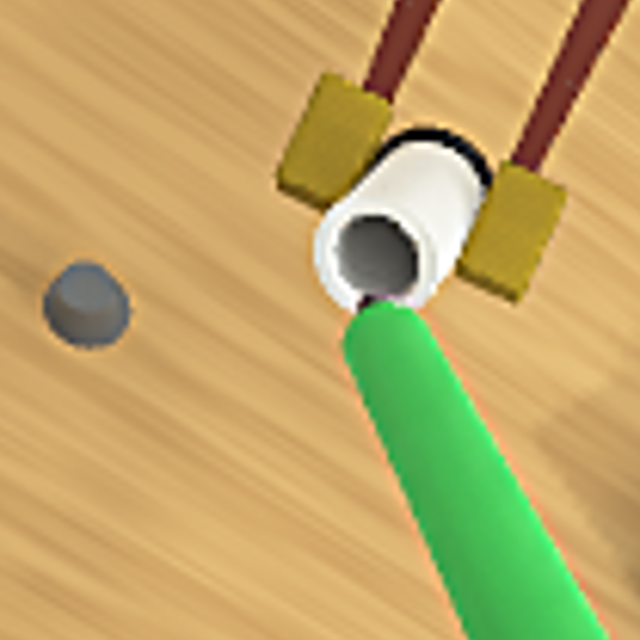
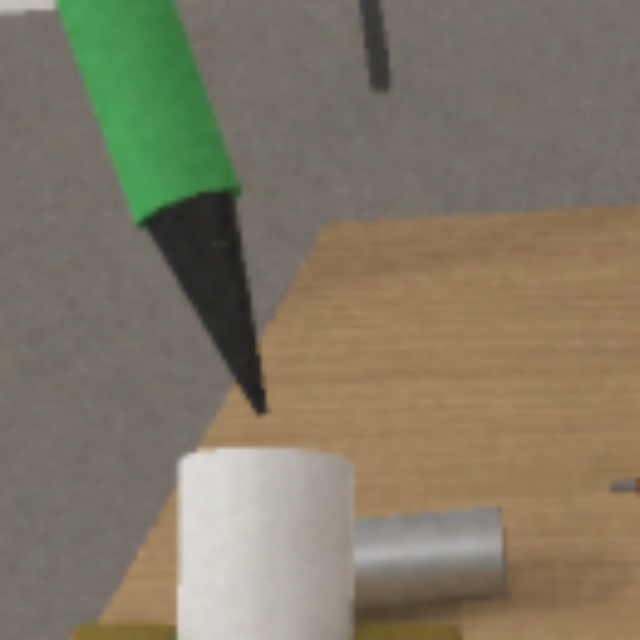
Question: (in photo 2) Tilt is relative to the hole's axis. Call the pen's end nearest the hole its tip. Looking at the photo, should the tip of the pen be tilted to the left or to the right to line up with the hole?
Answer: To the left.

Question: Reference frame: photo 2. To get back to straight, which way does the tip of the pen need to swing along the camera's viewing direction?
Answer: Toward the camera

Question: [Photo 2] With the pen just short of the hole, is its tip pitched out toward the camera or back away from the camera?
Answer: Back away from the camera

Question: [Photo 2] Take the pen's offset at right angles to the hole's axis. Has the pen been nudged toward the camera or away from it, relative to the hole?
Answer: Away from it

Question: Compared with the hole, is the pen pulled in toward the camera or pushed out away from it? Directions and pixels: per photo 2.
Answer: Pushed out

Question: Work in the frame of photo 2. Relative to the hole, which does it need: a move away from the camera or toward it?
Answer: toward
